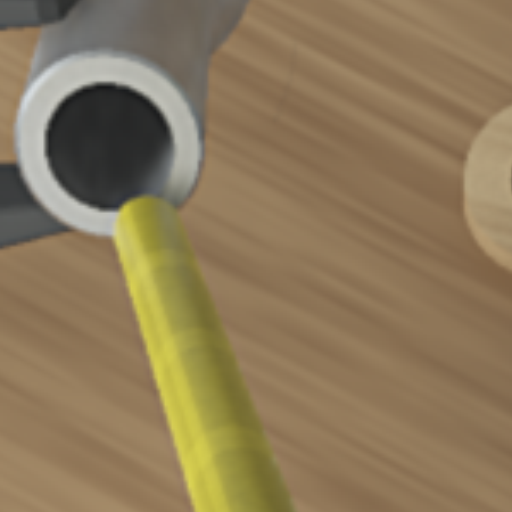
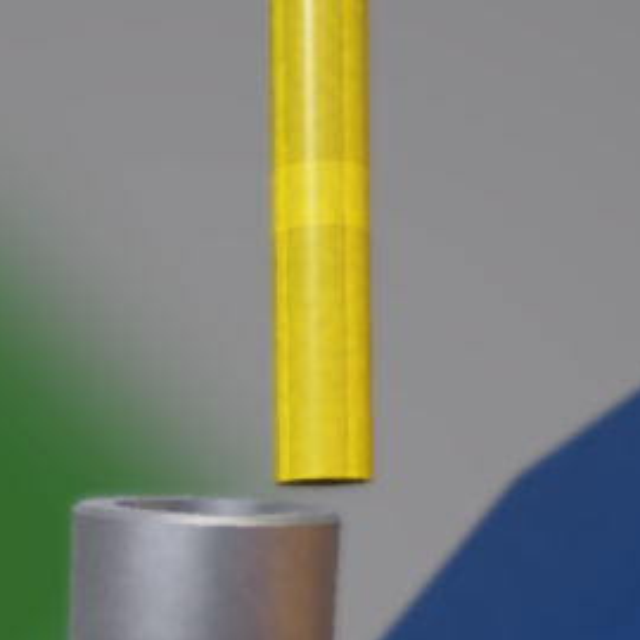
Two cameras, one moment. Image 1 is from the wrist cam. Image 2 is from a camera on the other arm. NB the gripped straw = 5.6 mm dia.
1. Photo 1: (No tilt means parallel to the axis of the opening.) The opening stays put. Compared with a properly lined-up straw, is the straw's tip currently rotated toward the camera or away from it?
The tip is rotated 6.0° away from the camera.
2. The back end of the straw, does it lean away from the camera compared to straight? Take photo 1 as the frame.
No
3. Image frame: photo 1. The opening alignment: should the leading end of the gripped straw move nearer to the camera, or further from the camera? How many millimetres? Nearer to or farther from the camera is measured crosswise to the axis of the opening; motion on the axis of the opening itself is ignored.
nearer, 6 mm
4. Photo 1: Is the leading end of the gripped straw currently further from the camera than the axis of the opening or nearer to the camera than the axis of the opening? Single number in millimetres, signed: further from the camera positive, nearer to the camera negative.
+6
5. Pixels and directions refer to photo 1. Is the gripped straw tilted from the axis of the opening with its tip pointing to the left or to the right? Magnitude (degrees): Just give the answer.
left, 7.5°
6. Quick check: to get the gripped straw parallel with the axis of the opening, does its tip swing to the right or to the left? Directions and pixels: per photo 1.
right
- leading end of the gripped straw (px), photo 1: [148, 231]
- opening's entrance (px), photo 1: [109, 148]
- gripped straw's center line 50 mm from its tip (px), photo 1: [234, 479]
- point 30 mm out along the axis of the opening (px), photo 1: [85, 302]
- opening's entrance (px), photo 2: [206, 506]
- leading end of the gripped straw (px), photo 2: [323, 482]
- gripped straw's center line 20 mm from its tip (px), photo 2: [319, 125]
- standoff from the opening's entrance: 1 mm
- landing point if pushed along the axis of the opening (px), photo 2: [322, 507]
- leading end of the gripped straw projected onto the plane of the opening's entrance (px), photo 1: [149, 224]
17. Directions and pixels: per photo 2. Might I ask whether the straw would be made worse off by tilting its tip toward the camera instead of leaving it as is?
Yes
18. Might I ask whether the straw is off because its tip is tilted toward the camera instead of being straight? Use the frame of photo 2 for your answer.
Yes
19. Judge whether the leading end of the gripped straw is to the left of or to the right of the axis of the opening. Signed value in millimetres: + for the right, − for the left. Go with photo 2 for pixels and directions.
+7
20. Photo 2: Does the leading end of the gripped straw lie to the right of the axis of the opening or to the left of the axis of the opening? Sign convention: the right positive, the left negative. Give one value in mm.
+7
